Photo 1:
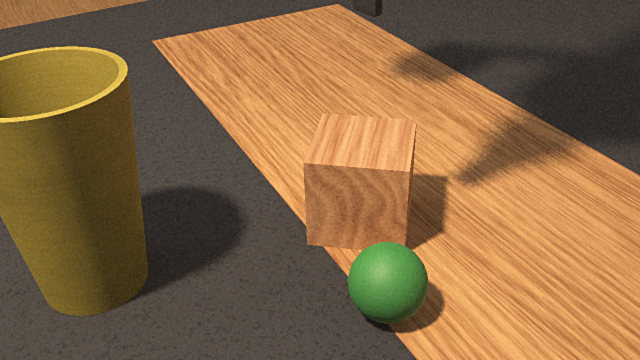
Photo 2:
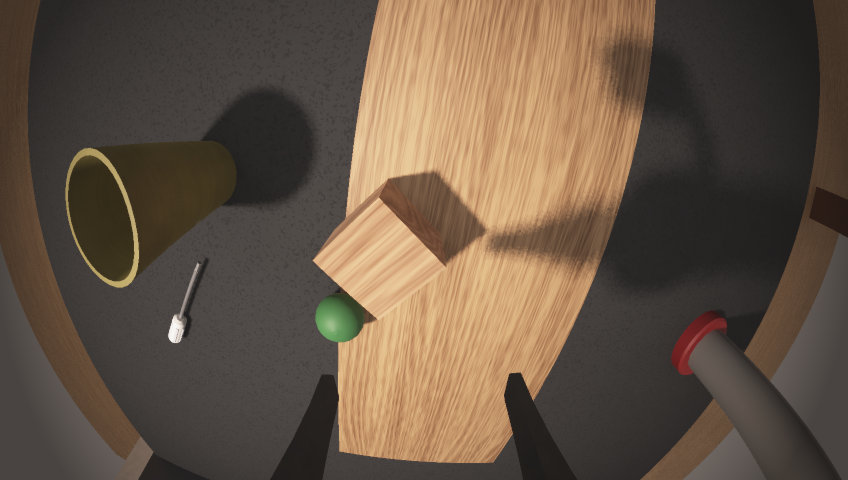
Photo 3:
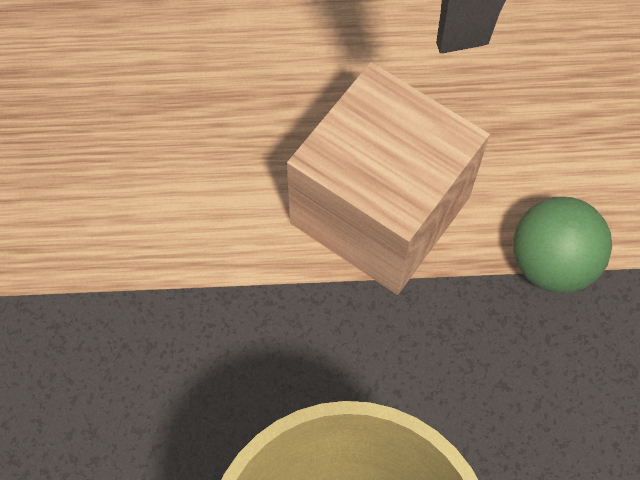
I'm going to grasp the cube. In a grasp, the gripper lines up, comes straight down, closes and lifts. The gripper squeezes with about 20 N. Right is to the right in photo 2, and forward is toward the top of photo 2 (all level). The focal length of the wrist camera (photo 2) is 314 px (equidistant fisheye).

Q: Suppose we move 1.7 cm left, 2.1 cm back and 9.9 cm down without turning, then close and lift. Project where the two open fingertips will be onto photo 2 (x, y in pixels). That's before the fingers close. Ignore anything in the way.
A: (347, 295) and (442, 295)

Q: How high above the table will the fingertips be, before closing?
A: 3.0 cm

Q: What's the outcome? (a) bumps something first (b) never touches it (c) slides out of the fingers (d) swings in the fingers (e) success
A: c

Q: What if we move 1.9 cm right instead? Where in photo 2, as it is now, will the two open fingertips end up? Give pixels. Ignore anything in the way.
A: (385, 388) and (551, 378)
